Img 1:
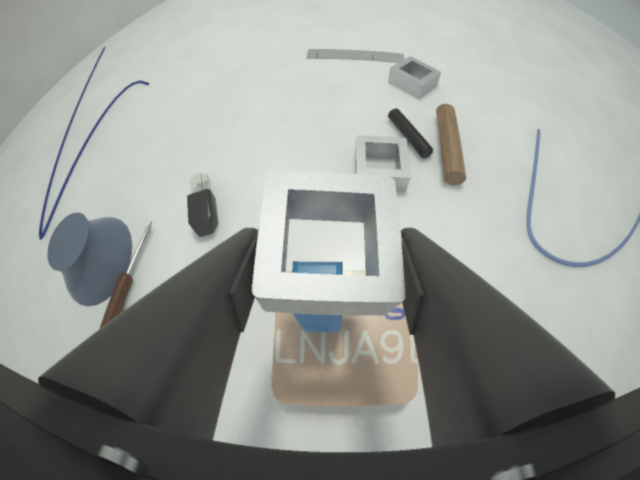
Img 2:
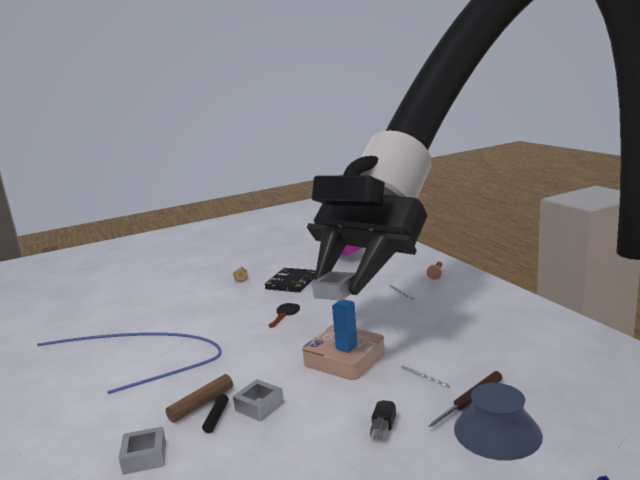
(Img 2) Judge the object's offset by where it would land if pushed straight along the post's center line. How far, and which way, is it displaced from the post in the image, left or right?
5.0 mm left
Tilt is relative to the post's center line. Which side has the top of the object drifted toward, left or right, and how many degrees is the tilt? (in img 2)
Left, 5°
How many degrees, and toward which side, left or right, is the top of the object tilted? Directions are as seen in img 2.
5 degrees, left
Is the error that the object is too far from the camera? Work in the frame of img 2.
No
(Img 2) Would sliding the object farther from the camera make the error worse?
No
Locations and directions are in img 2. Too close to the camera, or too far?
Too close.
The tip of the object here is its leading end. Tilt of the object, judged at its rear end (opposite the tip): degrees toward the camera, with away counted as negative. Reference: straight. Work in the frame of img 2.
-3°
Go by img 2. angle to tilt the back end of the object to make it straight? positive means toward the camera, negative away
+3°
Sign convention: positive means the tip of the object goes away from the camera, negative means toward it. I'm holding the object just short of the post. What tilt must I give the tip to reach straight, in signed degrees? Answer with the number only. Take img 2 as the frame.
3
